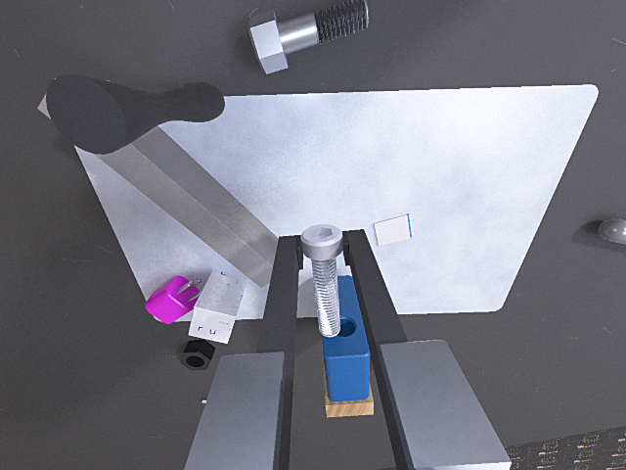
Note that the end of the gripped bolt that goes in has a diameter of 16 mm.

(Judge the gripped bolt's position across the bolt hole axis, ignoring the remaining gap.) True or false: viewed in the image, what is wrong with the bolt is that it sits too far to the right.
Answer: False
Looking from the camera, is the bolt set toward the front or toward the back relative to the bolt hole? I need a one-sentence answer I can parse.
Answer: It is set toward the front.
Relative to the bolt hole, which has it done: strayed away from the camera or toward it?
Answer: toward
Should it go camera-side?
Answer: No.
